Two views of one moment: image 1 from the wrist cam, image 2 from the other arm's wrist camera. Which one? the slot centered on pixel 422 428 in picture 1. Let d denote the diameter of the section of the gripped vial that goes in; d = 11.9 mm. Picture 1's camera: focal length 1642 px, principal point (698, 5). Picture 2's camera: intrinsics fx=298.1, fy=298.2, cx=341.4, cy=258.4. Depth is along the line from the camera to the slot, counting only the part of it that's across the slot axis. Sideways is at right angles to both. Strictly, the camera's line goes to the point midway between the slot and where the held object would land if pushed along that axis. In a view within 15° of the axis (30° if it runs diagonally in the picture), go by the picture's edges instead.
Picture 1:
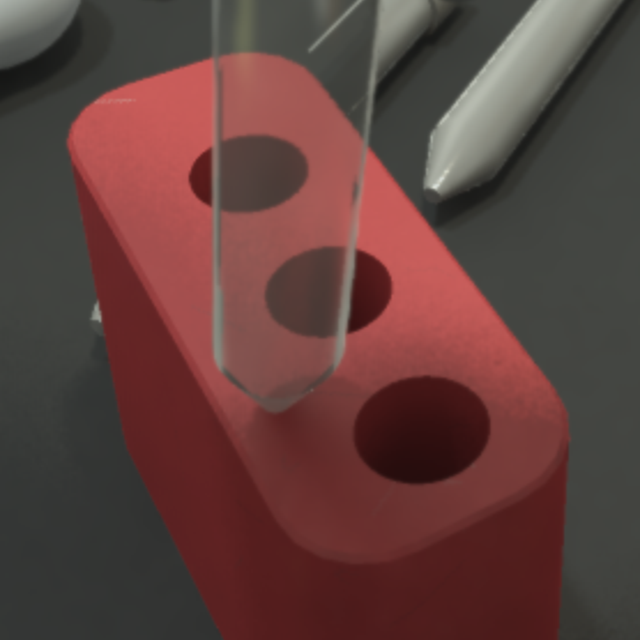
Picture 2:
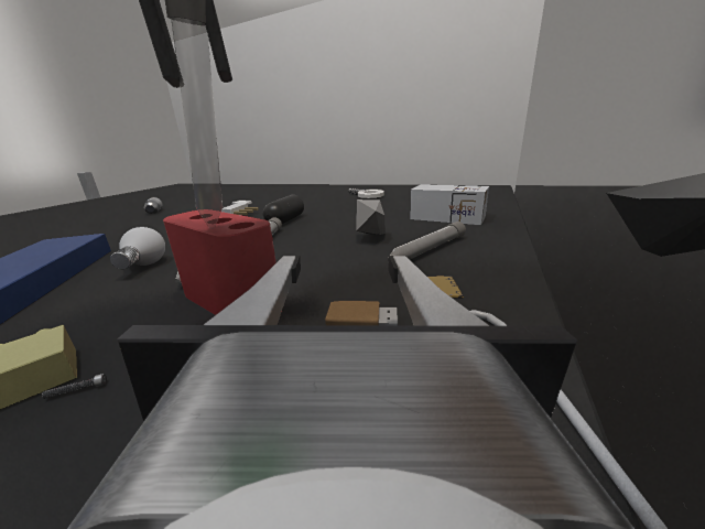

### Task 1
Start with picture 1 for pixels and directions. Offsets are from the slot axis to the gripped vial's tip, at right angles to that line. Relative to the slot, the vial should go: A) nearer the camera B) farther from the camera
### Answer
A
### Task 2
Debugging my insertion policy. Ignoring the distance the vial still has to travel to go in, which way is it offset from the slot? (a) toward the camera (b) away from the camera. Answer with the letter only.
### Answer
b
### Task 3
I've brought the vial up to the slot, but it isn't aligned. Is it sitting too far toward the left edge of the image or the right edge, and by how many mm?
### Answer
The left edge, 13.5 mm
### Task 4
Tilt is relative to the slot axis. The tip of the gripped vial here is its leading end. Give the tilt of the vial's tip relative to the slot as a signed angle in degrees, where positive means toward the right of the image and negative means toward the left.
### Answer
-5°
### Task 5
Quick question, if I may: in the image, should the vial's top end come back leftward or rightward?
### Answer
It should come back 5° leftward.
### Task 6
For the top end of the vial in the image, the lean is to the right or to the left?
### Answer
right
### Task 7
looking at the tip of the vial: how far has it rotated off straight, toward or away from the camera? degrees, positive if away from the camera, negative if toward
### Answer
+11°
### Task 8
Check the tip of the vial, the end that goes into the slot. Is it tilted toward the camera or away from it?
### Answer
Away from it
